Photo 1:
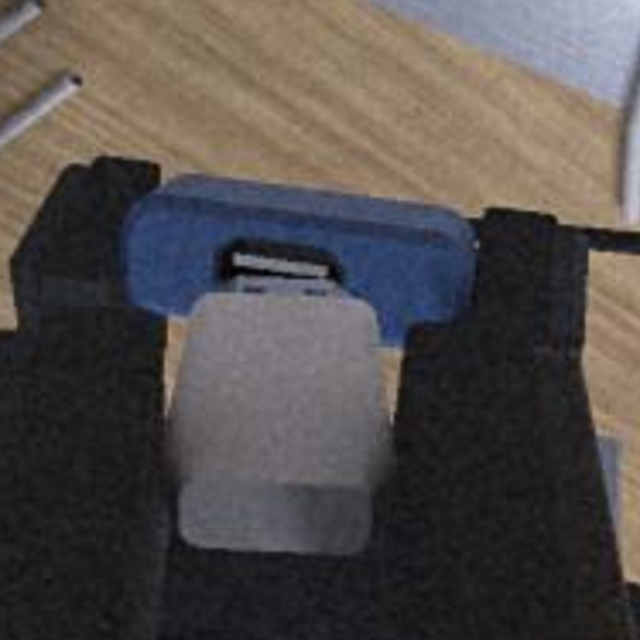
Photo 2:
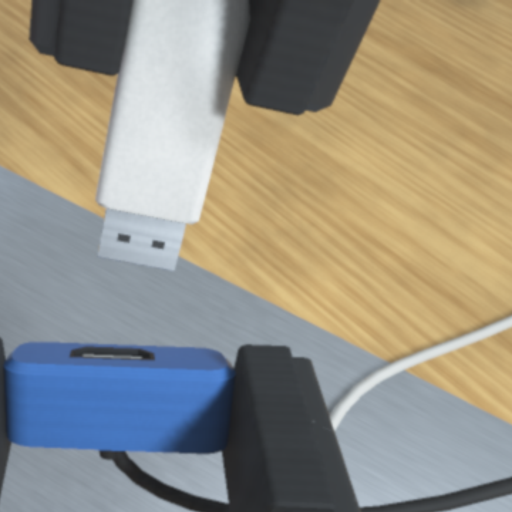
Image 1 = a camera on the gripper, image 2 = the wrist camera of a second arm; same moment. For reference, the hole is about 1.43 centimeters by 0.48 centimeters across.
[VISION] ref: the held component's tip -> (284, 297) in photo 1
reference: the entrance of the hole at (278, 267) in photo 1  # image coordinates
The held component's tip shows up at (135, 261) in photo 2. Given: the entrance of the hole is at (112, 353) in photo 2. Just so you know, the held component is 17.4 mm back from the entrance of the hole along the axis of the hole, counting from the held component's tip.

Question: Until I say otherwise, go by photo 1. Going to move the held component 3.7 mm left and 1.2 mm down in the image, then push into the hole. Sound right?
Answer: Not yet. Tilt the held component's rear end 9° left and 5° up in the image, pivoting on its tip. Turn it 3° clockwise, as seen from its rear end. Then make that move, and slide it straight in.
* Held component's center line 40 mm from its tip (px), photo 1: (276, 475)
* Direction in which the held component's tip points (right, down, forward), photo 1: [0.05, -0.35, 0.93]
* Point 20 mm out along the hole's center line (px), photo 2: (115, 247)
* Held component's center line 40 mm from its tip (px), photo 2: (189, 12)
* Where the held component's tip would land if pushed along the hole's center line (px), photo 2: (131, 351)
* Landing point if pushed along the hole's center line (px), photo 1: (309, 259)
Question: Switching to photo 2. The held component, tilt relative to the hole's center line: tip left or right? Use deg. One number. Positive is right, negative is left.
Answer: -9
